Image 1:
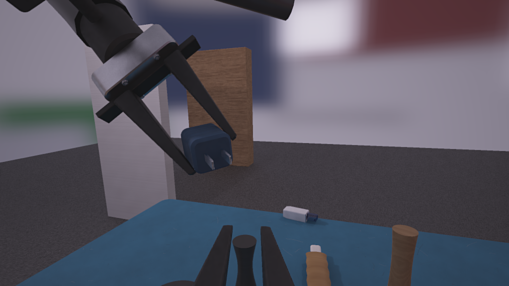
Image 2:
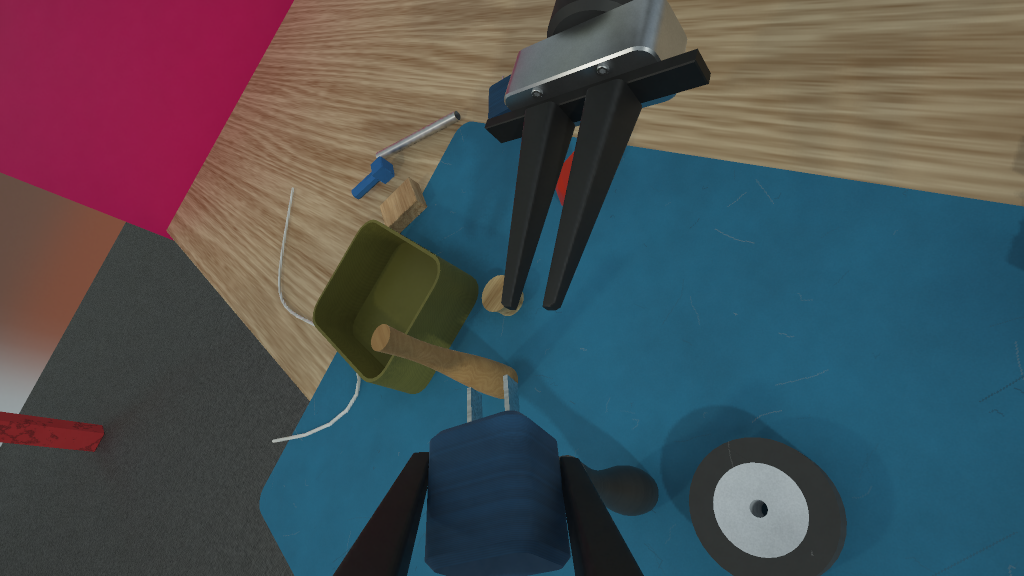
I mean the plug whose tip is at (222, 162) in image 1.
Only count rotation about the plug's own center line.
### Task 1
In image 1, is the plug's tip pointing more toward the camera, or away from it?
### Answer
toward
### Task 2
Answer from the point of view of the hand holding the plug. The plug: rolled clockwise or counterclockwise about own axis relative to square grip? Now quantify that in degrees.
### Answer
counterclockwise, 31.3 degrees
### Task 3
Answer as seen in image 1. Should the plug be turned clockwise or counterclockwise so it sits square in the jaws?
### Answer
counterclockwise
